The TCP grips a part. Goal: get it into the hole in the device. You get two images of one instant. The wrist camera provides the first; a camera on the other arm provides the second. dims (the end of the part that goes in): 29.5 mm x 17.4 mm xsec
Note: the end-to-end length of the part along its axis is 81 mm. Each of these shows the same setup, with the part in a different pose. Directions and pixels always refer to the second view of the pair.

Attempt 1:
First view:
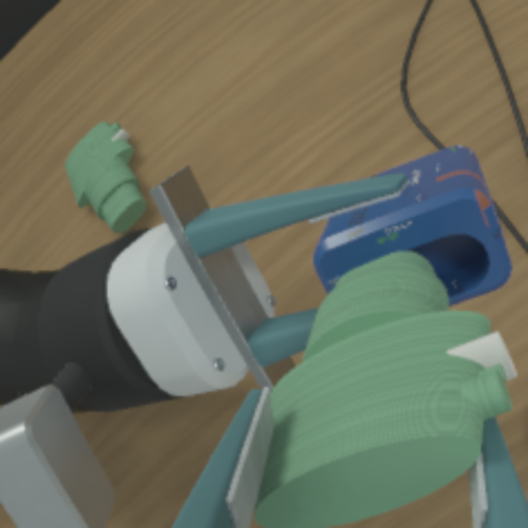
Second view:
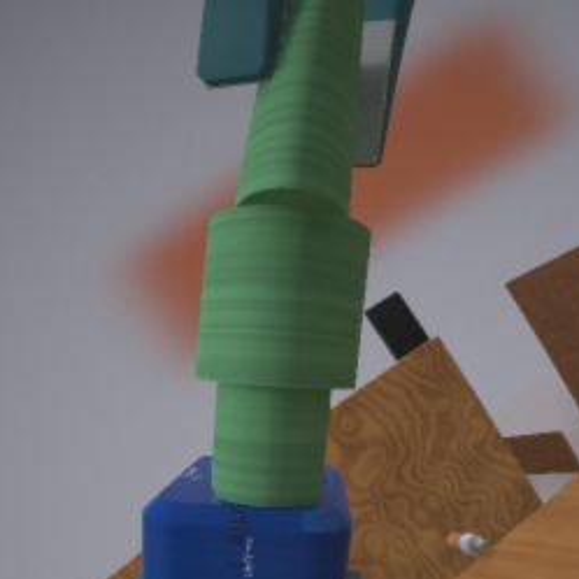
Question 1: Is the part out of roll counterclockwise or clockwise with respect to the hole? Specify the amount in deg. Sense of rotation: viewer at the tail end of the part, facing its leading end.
2 degrees counterclockwise
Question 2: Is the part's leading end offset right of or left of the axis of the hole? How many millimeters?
1.8 mm left
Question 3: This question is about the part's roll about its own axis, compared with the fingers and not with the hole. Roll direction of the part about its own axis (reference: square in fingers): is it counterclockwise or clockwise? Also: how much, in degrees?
26 degrees counterclockwise
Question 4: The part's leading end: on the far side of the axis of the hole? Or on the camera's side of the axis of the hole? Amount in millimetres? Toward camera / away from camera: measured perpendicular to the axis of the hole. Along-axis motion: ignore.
15.2 mm to the camera's side
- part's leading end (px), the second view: [267, 487]

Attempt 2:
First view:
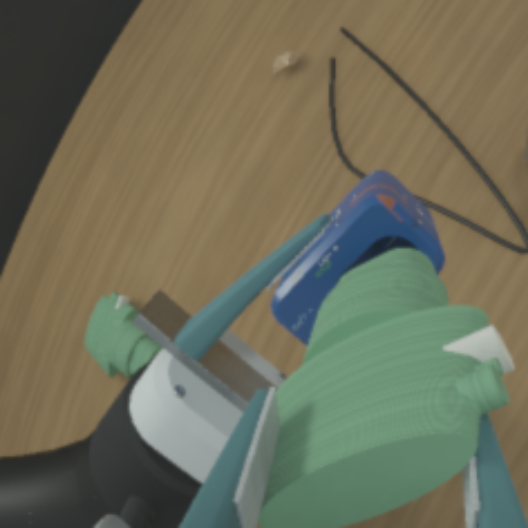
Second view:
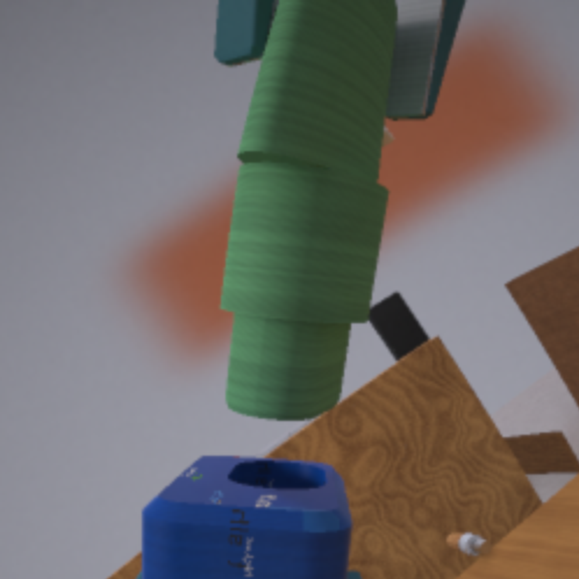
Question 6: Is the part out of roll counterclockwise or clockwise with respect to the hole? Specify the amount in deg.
17 degrees clockwise
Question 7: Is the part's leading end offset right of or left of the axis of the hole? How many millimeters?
0.0 mm
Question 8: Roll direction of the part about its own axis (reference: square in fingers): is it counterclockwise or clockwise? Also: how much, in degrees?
30 degrees counterclockwise
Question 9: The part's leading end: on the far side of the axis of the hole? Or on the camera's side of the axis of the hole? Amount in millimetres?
3.1 mm to the far side
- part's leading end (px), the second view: [284, 404]

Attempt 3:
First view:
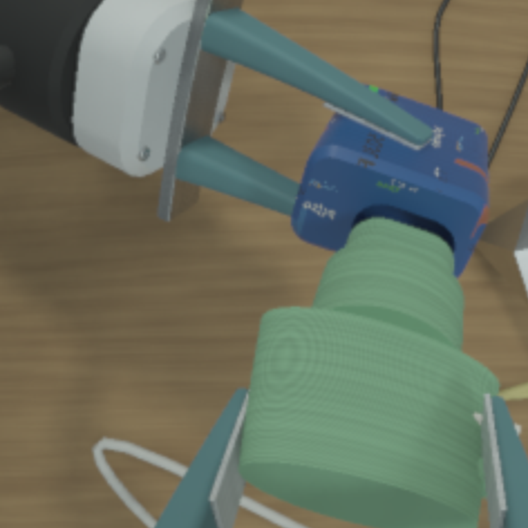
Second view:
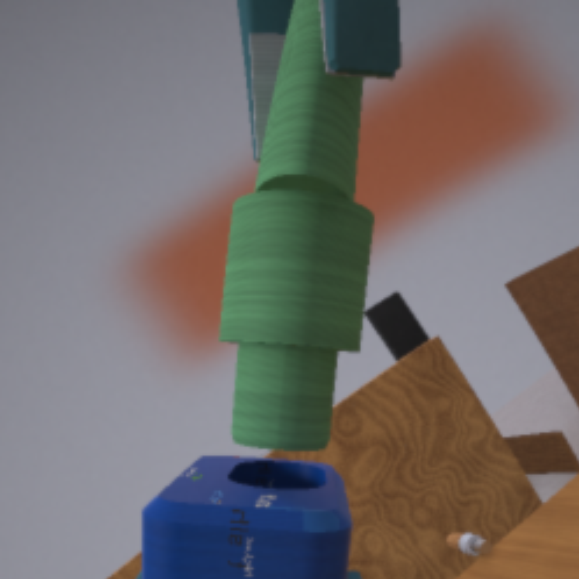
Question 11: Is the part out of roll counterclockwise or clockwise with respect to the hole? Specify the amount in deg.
0 degrees
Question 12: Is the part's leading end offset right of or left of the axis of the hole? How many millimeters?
0.0 mm
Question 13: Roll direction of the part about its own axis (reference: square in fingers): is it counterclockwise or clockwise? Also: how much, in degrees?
17 degrees clockwise
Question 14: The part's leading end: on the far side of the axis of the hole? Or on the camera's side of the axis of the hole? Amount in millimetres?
0.1 mm to the far side
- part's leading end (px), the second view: [281, 439]

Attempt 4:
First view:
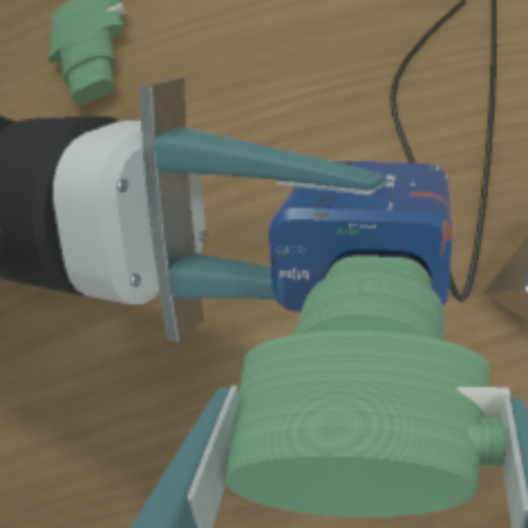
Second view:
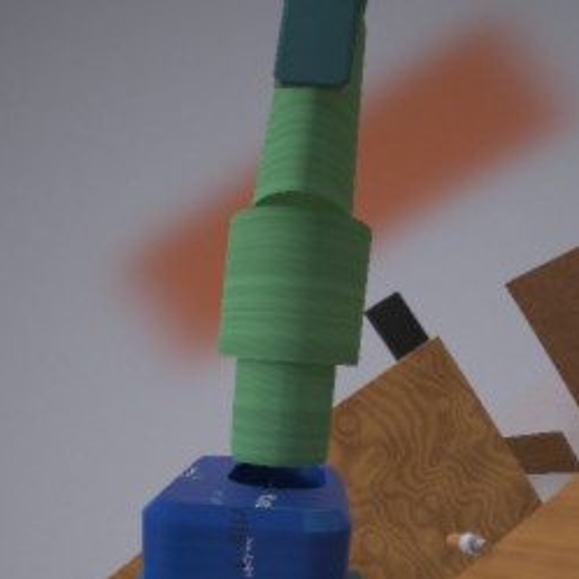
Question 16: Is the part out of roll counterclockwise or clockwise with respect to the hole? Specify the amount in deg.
0 degrees
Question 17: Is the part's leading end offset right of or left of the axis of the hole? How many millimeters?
0.0 mm
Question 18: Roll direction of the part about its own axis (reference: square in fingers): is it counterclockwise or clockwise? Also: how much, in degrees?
0 degrees
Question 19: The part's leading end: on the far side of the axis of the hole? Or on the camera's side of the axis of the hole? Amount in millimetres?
0.0 mm
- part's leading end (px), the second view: [280, 454]
